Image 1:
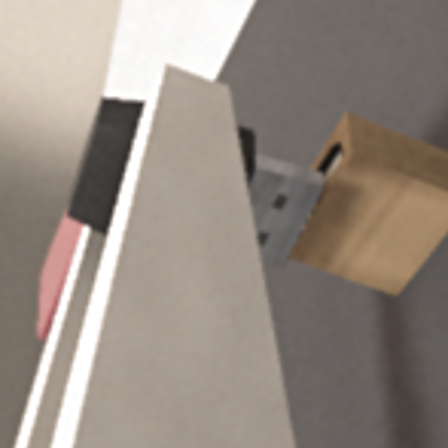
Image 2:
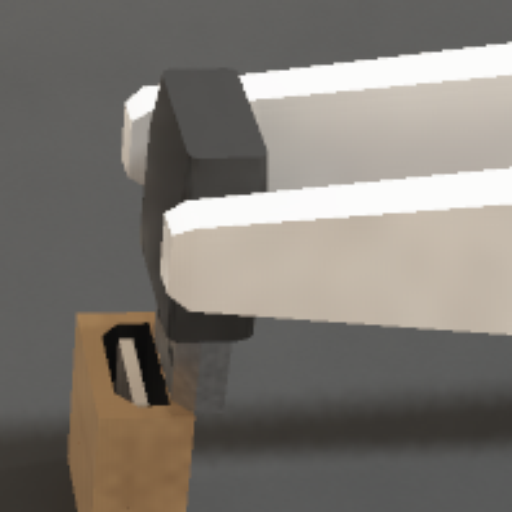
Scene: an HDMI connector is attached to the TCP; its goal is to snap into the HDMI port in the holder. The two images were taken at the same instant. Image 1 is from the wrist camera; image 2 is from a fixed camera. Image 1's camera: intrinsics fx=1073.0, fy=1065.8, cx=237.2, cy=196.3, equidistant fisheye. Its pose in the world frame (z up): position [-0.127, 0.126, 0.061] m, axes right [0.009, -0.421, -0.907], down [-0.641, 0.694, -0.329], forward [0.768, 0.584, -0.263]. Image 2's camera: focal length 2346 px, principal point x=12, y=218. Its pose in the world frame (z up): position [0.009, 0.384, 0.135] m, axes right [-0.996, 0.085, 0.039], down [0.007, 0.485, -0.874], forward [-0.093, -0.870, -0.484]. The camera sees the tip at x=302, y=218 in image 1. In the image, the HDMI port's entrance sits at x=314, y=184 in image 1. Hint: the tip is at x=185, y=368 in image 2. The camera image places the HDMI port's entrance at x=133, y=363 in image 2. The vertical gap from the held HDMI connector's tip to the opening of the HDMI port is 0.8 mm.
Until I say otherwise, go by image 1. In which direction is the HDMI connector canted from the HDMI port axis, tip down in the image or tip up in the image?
up

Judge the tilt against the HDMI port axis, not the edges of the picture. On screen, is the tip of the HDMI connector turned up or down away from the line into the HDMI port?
up

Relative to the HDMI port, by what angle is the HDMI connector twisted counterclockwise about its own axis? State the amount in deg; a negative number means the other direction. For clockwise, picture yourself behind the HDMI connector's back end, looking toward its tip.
2

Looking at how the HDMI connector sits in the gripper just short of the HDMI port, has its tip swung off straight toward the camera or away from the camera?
Its tip has swung 3° toward the camera.

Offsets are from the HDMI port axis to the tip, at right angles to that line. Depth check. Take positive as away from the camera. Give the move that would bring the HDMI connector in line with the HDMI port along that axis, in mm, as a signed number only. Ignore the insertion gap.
+2

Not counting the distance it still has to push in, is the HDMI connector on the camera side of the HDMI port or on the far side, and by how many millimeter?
On the camera side, 2 mm.

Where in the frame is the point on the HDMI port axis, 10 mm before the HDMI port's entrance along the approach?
x=242, y=158

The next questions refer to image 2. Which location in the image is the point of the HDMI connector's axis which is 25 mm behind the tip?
x=210, y=140

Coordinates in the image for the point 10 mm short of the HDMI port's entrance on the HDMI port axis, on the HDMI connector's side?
x=140, y=271

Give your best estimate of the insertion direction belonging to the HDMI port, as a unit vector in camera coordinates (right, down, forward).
[-0.04, 0.87, 0.48]

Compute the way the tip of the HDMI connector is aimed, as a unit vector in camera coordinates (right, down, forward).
[-0.05, 0.83, 0.56]

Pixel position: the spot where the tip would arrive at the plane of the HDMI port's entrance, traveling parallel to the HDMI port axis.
x=184, y=375

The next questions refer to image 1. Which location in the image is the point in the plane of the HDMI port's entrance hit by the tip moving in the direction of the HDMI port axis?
x=308, y=220

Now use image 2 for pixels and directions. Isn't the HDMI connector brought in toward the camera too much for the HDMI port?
Yes
